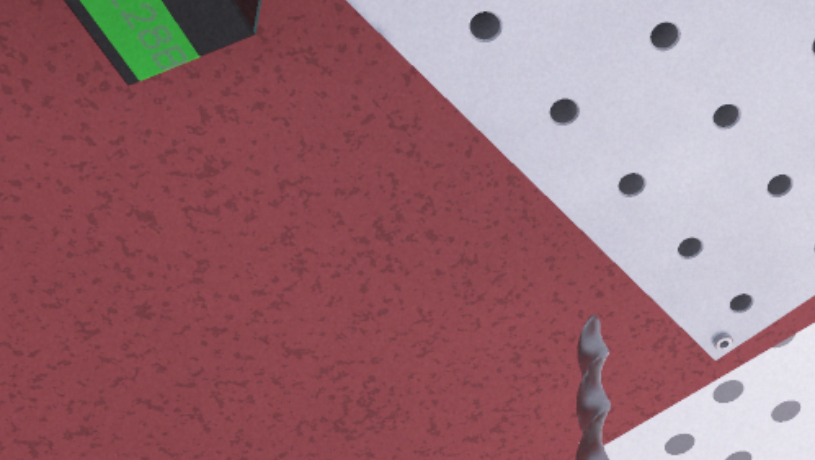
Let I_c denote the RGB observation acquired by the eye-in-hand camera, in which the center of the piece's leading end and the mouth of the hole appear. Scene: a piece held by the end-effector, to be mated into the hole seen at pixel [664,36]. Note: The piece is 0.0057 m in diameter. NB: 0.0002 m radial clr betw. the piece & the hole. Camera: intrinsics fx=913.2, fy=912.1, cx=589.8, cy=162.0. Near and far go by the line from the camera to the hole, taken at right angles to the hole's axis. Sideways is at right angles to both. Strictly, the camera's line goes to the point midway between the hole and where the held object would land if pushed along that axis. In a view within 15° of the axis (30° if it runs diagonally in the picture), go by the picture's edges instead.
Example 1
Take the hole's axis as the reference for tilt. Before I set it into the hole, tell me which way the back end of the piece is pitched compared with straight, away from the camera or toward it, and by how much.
Toward the camera by 14°
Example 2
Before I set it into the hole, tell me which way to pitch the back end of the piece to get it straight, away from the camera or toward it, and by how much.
Away from the camera by 14°
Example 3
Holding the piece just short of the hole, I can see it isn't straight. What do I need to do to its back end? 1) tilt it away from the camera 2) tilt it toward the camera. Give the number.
1
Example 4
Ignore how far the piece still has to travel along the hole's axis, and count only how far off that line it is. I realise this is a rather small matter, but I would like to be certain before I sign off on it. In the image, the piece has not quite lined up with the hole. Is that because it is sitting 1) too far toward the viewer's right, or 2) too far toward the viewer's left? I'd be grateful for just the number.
2
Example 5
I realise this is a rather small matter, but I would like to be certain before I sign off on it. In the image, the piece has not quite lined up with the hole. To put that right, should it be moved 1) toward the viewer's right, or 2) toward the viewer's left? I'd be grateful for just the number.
1
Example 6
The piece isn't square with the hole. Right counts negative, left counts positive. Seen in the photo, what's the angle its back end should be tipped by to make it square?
-8°
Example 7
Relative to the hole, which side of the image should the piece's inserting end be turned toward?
Left
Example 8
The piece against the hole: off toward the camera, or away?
away
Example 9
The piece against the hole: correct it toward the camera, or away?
toward the camera
